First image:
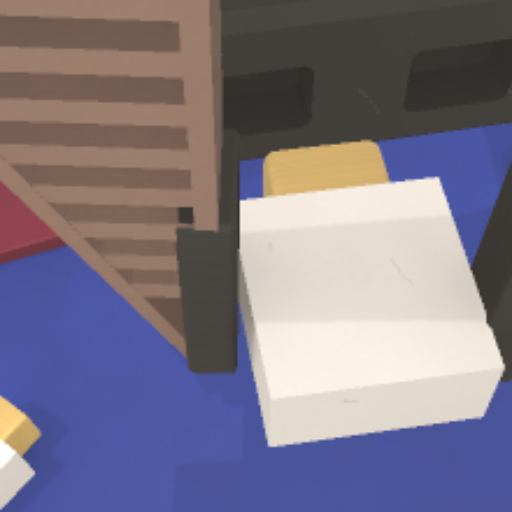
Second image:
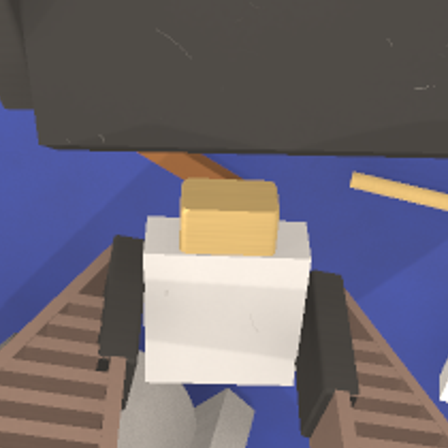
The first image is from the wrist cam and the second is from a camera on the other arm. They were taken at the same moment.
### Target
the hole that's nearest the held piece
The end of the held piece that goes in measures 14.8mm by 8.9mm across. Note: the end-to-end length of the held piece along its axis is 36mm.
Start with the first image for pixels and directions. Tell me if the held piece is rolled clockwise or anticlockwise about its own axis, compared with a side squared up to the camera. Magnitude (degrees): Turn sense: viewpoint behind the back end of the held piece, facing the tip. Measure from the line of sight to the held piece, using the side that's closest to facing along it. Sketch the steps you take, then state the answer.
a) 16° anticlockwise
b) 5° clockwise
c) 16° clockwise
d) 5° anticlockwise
Across its tip, its midline runs from (264, 179) to (372, 167)
Square to the camera, that would run from (266, 191) to (371, 154)
So it's rolled about 16° clockwise
=> c

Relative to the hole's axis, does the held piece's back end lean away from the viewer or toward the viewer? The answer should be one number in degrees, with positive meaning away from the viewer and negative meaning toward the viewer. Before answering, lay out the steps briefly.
Tip at (318, 173)
30 mm back along its center line: (370, 363)
If it were straight, that would be at (377, 360)
The difference has a component of 0.1 px toward the viewer
At about 4.95 px/mm, that's 0.1 / 4.95 = 0.0 mm
Its back end leans asin(0.0 / 30) = 0° that way
=> 0

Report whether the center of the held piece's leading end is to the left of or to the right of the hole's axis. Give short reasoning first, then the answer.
Tip at (318, 173), hole at (257, 104)
Gap along the axis ≈ 13.4 mm
Pushed straight in, it lands at (296, 101)
Its miss has a component of 38.2 px to the right
Scale that way ≈ 7.58 px/mm
Offset = 38.2 / 7.58 = 5.0 mm
=> right

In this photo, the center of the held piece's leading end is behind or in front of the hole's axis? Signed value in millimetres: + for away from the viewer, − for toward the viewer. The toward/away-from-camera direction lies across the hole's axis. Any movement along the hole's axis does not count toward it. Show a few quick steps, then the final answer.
The first image: tip at (318, 173), hole at (257, 104)
The second image: tip at (230, 194), hole at (194, 115)
Let g be the gap along the axis, d the offset away from the first image's camera, and s the offset to the right in the first image
s ≈ 5.0 mm
In the first image it looks 9.9 mm out along the axis: 0.64 g + 0.77 d - 0.02 s = 9.9
In the second image it looks 11.7 mm out along the axis: 0.88 g - 0.45 d + 0.14 s = 11.7
Solving: g = 13.4 mm, d = 1.8 mm
=> 1.8
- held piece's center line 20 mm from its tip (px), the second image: (223, 295)
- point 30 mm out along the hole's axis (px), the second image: (194, 280)
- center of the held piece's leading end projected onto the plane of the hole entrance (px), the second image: (232, 114)
